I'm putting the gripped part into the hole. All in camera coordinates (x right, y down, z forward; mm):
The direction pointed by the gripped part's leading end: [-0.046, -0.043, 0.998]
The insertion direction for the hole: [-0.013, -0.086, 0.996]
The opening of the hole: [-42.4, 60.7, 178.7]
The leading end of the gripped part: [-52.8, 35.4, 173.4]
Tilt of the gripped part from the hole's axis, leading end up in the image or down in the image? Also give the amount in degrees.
2° down

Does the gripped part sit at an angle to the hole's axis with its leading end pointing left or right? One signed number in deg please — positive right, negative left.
-2

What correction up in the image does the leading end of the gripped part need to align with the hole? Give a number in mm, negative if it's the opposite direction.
-26

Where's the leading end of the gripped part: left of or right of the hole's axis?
left
